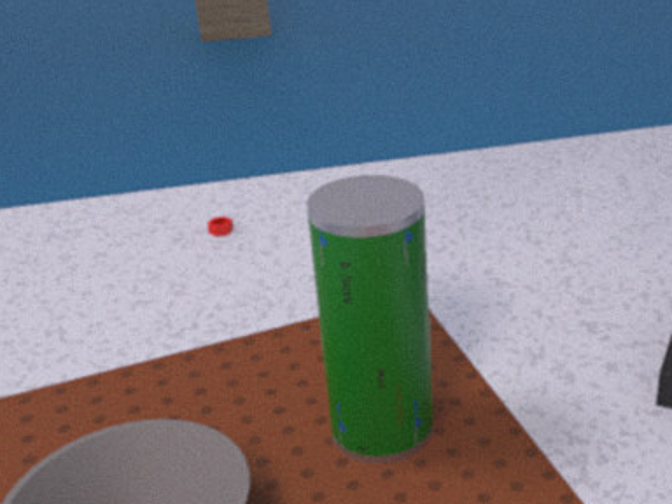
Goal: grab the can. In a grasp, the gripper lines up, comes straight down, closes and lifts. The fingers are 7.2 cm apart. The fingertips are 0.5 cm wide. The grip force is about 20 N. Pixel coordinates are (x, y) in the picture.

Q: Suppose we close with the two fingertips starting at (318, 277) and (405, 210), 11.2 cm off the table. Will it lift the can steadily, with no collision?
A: Yes
